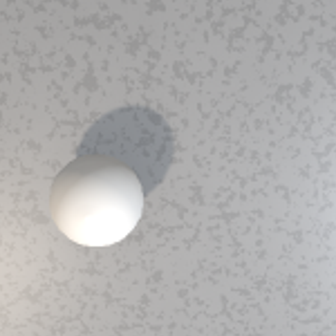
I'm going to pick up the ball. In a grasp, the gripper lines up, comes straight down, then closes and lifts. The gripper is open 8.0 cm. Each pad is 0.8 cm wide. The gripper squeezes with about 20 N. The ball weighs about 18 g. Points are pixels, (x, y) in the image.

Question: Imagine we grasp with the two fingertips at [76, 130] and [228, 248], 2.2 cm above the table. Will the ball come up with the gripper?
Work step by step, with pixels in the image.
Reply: Way in: clear.
The fingers overlap it by 0.9 cm from their tips.
They only catch its edge, so the first finger pushes it aside.
Answer: No
